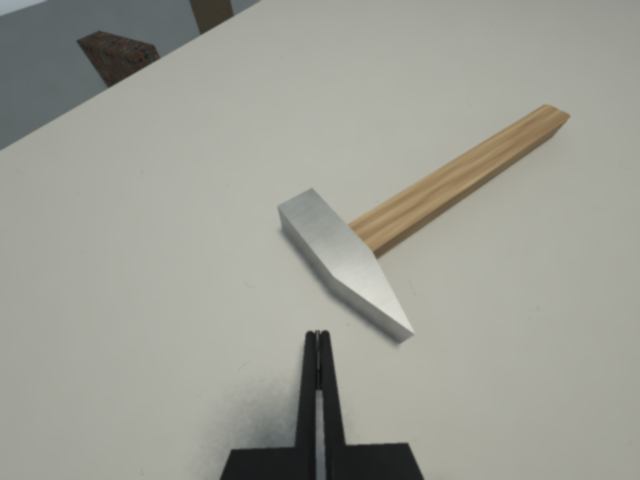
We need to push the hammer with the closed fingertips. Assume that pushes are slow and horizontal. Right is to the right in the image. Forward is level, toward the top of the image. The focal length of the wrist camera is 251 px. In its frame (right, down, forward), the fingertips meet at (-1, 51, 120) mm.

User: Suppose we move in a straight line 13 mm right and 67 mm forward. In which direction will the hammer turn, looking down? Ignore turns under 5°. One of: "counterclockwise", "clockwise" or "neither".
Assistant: clockwise

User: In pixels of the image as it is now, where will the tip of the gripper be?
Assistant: (338, 230)

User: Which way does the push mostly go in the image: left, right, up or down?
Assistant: up

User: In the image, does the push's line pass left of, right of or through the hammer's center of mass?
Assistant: Left of it

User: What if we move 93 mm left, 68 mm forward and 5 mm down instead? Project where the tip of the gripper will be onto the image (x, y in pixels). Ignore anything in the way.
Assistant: (172, 232)

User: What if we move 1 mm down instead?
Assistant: (317, 347)
